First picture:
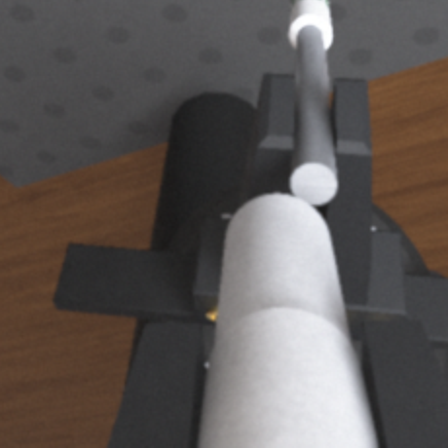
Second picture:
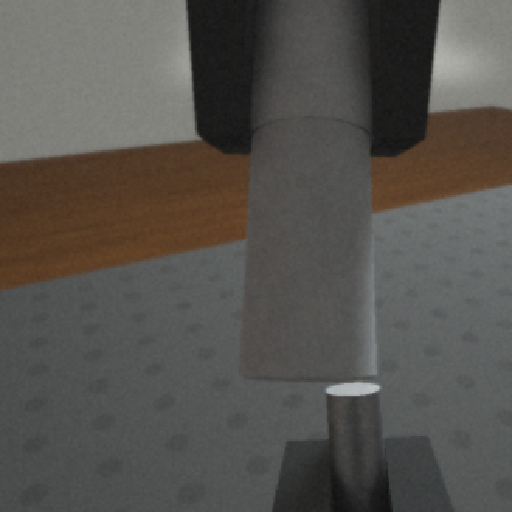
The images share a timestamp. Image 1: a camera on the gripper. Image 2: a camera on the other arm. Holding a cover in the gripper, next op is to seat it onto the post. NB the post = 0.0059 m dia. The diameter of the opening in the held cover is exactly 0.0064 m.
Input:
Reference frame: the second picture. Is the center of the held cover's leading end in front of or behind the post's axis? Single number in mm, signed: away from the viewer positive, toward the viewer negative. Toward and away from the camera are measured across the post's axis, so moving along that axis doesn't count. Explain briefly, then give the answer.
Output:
The second picture: leading end at x=307, y=377, post at x=352, y=389
The first picture: leading end at x=277, y=244, post at x=313, y=184
Let g be the gap along the axis, d the offset away from the second picture's camera, and s the offset to the right in the second picture
s ≈ -4.6 mm
In the second picture it looks 1.3 mm out along the axis: 0.98 g + 0.22 d + 0.01 s = 1.3
In the first picture it looks 7.3 mm out along the axis: 0.52 g - 0.85 d + 0.02 s = 7.3
Solving: g = 2.9 mm, d = -6.9 mm
=> -6.9

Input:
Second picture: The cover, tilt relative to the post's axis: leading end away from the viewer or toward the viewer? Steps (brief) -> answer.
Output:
If it were straight, the cover would be seen about 79° from end-on
It's seen about 87° from end-on
Its back end leans 87 - 79 = 8° away from the viewer, so its leading end points toward the viewer
=> Toward
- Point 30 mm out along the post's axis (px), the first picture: x=317, y=379
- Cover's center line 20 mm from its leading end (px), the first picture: x=282, y=348
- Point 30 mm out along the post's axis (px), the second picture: x=334, y=125
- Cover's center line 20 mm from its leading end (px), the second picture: x=310, y=181
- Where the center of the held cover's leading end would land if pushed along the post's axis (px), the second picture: x=309, y=409
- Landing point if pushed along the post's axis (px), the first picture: x=278, y=230

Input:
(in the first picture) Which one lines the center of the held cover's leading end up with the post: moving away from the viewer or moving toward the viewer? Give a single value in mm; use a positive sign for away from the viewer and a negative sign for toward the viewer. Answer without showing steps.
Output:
-7.0

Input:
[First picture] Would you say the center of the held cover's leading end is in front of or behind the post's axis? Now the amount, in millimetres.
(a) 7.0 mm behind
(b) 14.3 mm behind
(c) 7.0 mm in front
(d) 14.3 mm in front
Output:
a
